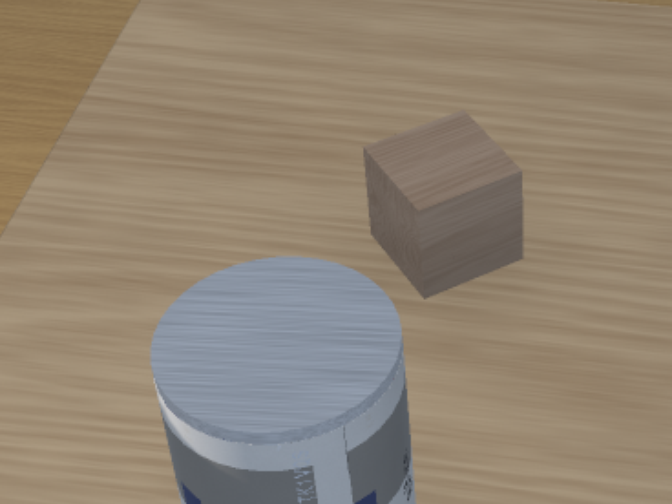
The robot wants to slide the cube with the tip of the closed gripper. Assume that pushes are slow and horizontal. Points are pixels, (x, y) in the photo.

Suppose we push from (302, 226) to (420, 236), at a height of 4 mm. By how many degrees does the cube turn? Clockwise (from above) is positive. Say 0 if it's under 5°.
11
